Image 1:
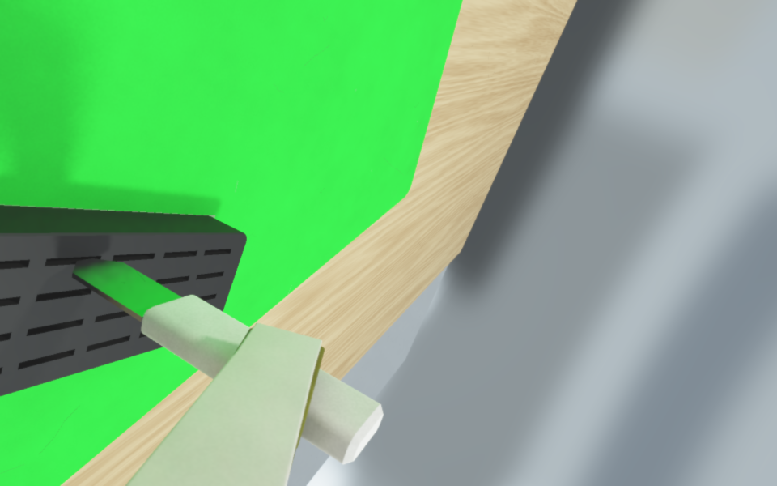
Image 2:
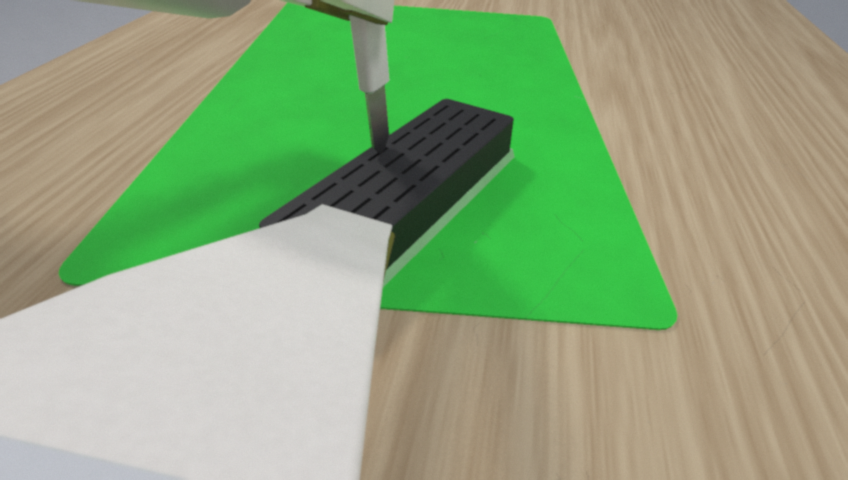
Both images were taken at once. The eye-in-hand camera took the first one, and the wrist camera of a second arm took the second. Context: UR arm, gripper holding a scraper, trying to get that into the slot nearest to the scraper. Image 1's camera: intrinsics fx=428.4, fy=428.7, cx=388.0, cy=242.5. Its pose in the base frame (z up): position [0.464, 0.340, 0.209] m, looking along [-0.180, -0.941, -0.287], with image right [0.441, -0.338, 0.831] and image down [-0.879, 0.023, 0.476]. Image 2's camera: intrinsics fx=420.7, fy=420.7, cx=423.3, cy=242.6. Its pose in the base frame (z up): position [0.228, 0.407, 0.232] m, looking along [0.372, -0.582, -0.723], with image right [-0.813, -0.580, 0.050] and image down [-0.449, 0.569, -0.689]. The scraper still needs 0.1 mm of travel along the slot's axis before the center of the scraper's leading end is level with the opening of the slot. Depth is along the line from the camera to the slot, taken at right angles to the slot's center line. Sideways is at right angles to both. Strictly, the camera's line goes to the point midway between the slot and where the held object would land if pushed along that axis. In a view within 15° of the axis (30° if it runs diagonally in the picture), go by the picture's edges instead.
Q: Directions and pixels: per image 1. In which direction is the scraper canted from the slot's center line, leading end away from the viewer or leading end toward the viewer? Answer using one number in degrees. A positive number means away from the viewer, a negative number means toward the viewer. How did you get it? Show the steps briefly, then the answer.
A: If it were straight, the scraper would be seen about 43° from end-on
It's seen about 43° from end-on
Its tail end leans 43 - 43 = 0°
Answer: 0
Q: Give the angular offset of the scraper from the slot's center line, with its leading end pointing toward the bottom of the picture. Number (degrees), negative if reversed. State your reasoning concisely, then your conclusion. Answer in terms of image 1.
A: Leading end at (84, 260)
50 mm back along its center line: (181, 320)
If it were straight, that would be at (181, 320)
The difference has a component of 0.0 px toward the top of the picture
At about 3.24 px/mm, that's 0.0 / 3.24 = 0.0 mm
Its tail end leans asin(0.0 / 50) = 0° that way
Answer: 0
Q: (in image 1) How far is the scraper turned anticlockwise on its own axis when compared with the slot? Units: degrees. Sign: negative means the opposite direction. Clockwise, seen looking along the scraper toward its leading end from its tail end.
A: +8
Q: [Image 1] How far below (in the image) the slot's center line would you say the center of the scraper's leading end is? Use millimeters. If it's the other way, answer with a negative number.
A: -1.8
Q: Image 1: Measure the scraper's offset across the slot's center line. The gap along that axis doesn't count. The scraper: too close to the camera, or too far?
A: Too far
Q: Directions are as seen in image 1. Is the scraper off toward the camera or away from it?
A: away
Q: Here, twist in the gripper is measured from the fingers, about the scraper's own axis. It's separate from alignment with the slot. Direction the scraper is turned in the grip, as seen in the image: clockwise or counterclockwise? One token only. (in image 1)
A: clockwise
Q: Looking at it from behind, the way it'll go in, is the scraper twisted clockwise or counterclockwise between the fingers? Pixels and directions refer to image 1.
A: clockwise
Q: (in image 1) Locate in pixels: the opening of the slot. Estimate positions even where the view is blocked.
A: (74, 260)
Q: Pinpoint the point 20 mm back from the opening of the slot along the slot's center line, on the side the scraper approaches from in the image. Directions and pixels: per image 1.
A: (111, 283)
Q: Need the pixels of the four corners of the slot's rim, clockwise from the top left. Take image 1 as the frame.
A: (46, 258), (101, 255), (99, 262), (44, 266)
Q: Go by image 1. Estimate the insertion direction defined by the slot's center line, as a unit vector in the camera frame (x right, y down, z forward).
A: [-0.87, -0.39, 0.30]
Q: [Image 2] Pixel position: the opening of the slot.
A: (378, 153)
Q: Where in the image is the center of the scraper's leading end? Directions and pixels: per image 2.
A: (381, 151)
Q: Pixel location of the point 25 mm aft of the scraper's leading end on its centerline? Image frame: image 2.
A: (377, 115)
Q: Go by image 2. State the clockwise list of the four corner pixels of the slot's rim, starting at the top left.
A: (366, 160), (386, 146), (389, 148), (370, 161)
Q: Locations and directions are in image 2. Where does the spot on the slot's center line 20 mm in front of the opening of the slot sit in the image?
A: (375, 125)
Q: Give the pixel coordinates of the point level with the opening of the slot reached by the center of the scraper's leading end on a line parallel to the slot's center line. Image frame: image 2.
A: (381, 151)
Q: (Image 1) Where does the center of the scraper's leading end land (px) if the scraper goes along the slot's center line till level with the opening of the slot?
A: (84, 260)
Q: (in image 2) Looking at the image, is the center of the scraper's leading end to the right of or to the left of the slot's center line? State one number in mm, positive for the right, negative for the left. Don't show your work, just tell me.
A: +2.5
